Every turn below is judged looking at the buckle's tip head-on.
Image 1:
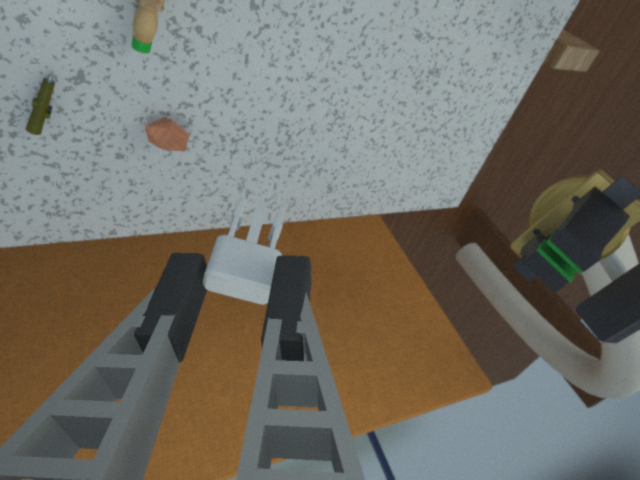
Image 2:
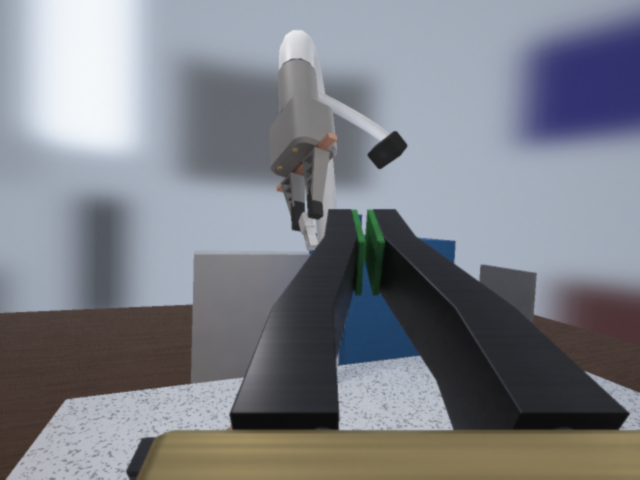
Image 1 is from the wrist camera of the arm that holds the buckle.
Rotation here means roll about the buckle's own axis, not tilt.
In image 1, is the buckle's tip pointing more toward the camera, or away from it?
away
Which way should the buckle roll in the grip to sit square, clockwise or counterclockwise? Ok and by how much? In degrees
19.4° clockwise
